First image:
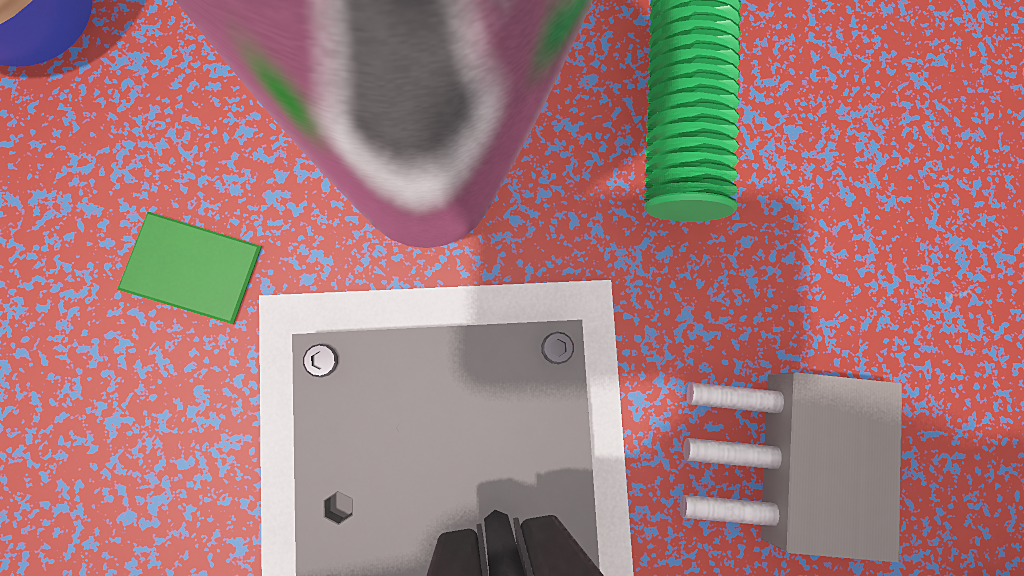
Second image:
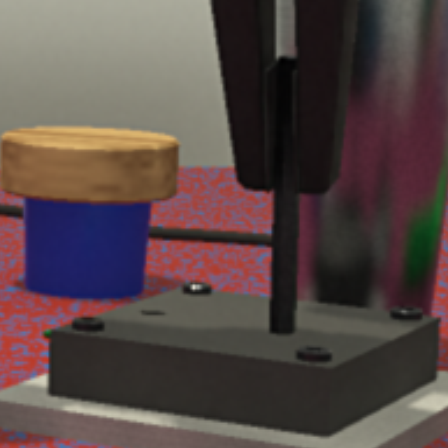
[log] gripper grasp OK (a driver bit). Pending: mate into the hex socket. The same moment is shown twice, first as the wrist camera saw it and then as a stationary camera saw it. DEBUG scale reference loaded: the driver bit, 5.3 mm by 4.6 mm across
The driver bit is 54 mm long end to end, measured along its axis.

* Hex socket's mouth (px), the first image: [338, 507]
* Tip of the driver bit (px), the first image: [496, 523]
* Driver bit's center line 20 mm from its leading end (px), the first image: [501, 546]
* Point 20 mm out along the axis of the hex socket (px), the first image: [318, 529]
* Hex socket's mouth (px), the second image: [152, 312]
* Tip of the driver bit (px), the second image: [282, 333]
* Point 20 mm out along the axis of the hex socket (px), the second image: [157, 214]
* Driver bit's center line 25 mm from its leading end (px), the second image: [286, 204]
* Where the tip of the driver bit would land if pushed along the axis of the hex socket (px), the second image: [282, 334]
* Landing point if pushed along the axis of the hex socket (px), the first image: [496, 523]

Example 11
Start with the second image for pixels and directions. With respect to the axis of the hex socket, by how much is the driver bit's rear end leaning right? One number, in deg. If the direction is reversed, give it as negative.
-1.1

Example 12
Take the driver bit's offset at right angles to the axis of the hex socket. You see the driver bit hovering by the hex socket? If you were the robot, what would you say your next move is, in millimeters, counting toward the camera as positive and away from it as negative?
-16.1 mm

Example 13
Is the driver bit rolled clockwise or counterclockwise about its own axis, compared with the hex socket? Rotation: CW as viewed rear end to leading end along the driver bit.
Counterclockwise

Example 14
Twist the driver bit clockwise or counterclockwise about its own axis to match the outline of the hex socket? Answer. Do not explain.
Clockwise

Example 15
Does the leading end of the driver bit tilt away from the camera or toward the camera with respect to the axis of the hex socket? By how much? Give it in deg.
1.2° toward

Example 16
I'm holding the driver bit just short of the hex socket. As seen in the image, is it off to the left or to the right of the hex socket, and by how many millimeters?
To the right, 25.7 mm

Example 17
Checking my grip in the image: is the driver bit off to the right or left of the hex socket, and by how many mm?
Right, 25.7 mm
